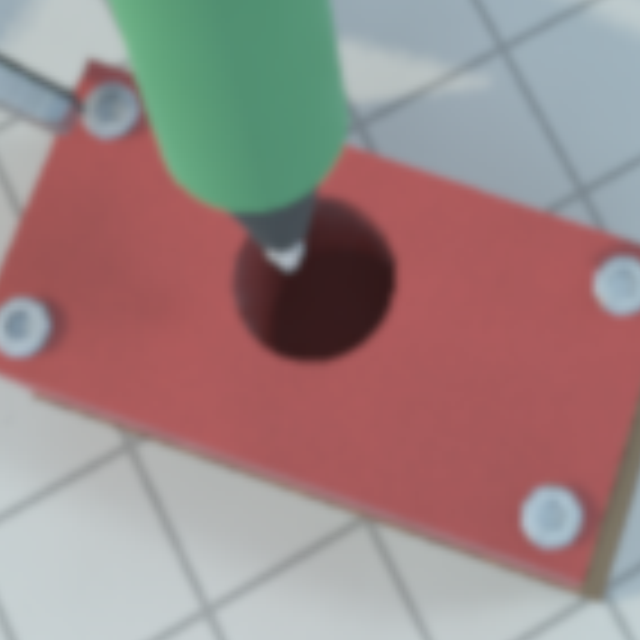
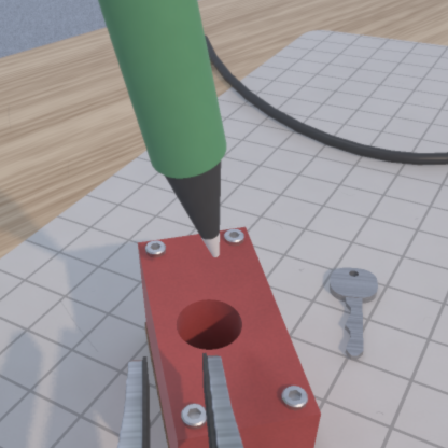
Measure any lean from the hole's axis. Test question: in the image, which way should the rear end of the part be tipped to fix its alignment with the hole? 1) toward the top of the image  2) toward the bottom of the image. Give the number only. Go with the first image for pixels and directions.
2
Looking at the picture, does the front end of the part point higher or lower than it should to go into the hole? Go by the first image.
lower
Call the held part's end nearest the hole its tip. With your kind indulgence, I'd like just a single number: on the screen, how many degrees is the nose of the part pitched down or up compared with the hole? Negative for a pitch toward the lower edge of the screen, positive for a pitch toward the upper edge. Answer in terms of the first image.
-11.6°
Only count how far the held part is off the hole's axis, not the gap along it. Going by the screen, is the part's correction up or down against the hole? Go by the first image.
The correction is up on the screen.
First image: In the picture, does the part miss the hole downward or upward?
It misses downward in the picture.
